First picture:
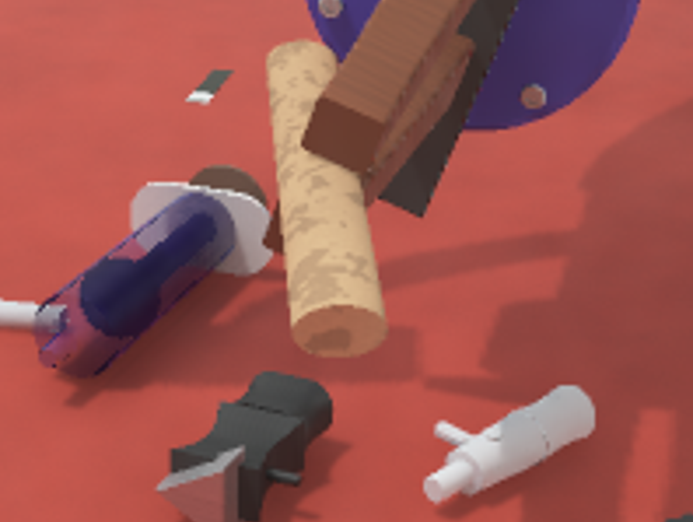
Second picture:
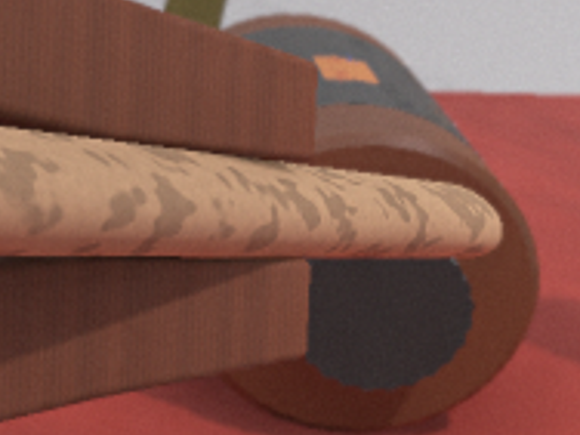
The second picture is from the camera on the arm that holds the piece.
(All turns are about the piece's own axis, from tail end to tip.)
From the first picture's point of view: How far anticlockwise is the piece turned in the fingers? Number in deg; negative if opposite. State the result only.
17
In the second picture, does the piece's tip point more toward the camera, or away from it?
away
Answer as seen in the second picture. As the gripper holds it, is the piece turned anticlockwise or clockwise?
clockwise
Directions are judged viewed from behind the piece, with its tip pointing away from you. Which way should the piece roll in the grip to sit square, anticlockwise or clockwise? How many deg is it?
anticlockwise, 17 degrees
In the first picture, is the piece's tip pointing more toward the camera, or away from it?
toward
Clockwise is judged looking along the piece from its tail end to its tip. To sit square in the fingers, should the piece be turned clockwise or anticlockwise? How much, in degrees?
anticlockwise, 17 degrees
